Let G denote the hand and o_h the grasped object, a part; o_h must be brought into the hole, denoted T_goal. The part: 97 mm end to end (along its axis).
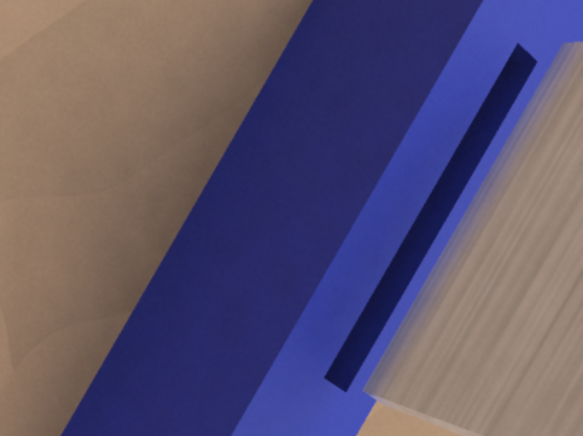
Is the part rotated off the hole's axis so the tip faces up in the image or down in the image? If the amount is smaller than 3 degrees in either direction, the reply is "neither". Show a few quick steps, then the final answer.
Tip at (472,224)
20 mm back along its center line: (572,240)
If it were straight, that would be at (572,240)
The difference has a component of 0.2 px up in the image
At about 7.05 px/mm, that's 0.2 / 7.05 = 0.0 mm
Its rear end leans asin(0.0 / 20) = 0° that way
Answer: neither
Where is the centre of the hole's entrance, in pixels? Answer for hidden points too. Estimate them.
(431,218)
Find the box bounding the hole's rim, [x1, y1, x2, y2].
[323, 42, 537, 392]
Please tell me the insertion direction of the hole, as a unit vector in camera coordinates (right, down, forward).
[-0.38, -0.22, 0.90]
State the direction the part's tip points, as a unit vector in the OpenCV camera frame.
[-0.38, -0.22, 0.90]
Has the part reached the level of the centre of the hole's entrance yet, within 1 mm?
no
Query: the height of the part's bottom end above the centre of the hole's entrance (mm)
9.2 mm
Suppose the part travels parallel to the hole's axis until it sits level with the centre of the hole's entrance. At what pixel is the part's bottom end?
(431,218)
